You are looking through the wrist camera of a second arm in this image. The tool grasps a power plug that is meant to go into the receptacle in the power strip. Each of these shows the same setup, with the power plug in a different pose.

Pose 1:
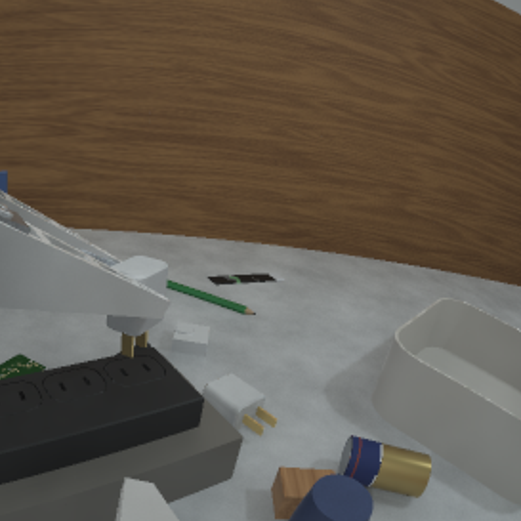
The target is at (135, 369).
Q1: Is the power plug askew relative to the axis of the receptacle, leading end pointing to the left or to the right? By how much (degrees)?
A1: 1 degree right

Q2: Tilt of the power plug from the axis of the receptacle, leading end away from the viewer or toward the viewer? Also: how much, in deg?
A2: 2 degrees toward

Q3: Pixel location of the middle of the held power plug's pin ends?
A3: (134, 350)

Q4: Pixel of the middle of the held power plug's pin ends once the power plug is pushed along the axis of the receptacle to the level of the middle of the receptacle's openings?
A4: (132, 367)

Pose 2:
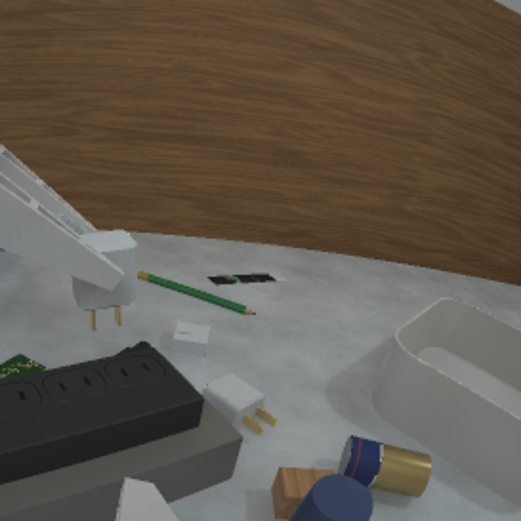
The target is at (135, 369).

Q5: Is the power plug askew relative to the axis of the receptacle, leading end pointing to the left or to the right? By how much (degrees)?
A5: 3 degrees right

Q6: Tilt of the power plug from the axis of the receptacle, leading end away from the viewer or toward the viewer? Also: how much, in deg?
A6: 5 degrees away

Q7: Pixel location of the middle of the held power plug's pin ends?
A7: (105, 325)

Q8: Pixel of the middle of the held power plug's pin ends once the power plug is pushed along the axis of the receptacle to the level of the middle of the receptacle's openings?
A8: (104, 366)

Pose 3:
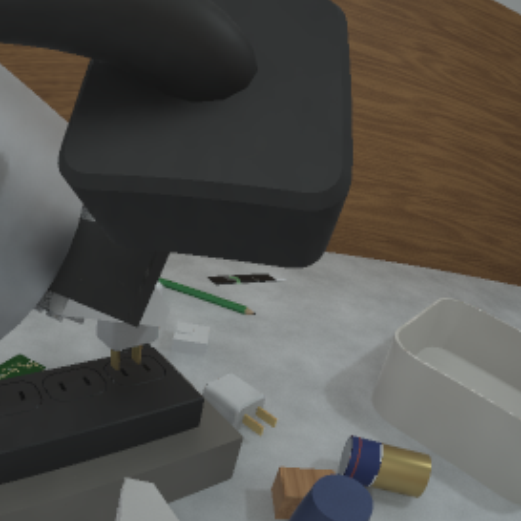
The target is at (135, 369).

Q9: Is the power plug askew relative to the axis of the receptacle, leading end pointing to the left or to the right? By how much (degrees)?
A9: 0 degrees

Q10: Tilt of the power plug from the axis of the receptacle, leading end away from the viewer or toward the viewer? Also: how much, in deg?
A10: 0 degrees

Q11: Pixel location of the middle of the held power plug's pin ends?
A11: (125, 364)

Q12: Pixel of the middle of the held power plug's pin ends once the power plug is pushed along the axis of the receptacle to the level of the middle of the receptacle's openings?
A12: (125, 368)

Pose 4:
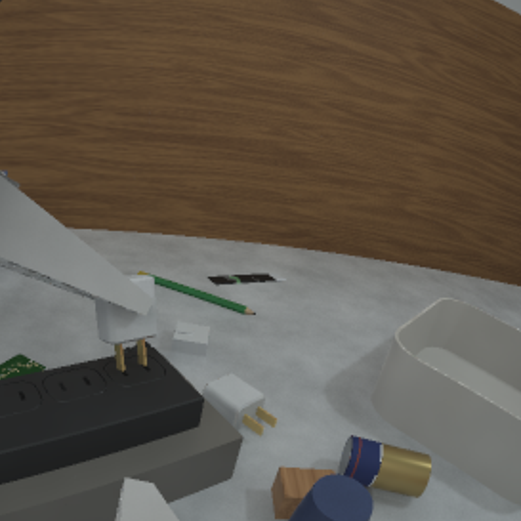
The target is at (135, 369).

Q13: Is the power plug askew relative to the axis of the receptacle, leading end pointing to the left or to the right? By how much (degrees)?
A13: 10 degrees right

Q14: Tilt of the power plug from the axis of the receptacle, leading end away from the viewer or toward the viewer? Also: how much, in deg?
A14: 17 degrees toward

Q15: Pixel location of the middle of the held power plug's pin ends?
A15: (132, 367)

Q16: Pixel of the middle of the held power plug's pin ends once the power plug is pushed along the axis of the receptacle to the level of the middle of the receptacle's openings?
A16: (131, 369)

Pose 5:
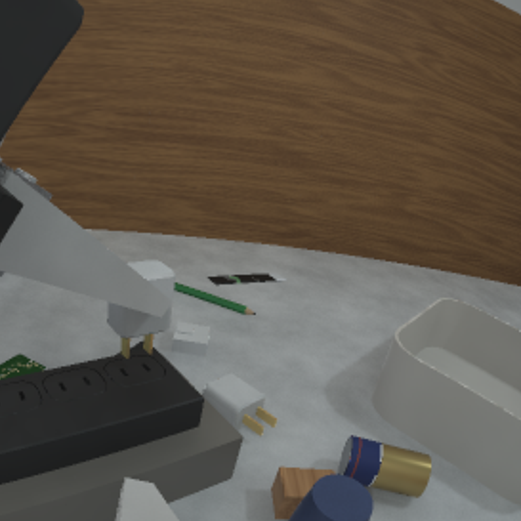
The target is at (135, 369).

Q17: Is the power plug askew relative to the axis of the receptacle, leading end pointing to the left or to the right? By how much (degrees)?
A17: 0 degrees

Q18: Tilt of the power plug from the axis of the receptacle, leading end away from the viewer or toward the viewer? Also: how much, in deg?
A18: 0 degrees

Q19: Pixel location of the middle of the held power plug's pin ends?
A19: (136, 353)

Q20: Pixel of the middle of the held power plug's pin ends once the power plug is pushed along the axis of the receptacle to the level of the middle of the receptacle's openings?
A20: (135, 369)

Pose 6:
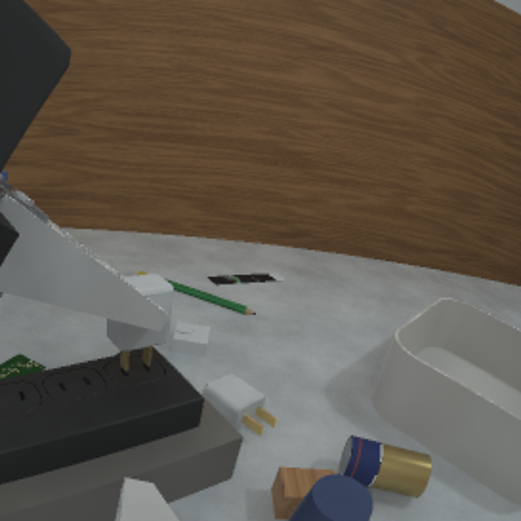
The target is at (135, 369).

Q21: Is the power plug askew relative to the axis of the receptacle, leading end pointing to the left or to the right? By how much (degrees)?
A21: 0 degrees

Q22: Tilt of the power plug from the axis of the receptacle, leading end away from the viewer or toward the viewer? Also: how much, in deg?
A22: 0 degrees

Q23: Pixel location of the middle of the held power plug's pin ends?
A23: (135, 365)

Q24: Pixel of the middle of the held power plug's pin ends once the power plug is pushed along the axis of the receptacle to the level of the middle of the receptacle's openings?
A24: (135, 369)

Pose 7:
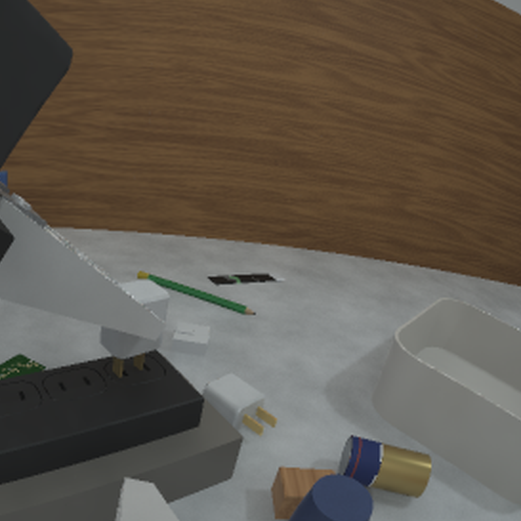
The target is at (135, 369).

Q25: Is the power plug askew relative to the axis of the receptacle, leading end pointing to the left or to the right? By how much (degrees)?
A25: 3 degrees left

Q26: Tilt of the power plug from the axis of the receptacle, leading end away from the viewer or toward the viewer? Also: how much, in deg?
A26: 2 degrees away

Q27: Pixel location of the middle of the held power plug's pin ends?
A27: (127, 370)

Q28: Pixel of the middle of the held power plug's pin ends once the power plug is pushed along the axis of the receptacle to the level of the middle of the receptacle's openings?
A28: (127, 371)

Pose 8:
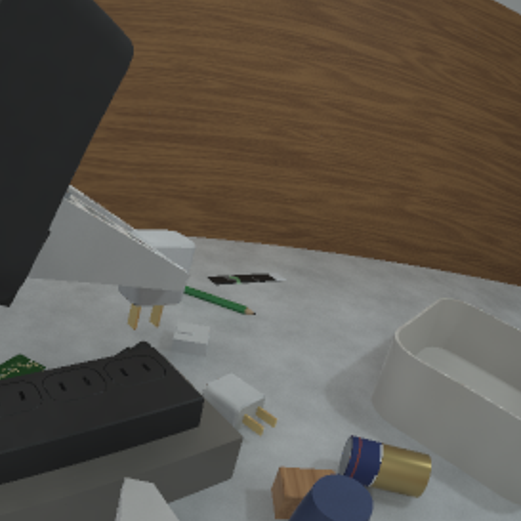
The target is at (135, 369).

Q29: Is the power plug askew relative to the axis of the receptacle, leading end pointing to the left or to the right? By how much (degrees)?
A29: 7 degrees left

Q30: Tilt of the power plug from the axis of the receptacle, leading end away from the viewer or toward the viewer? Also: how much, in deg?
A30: 1 degree toward

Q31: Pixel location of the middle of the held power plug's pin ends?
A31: (142, 325)

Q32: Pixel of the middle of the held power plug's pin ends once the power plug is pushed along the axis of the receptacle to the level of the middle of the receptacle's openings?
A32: (139, 370)
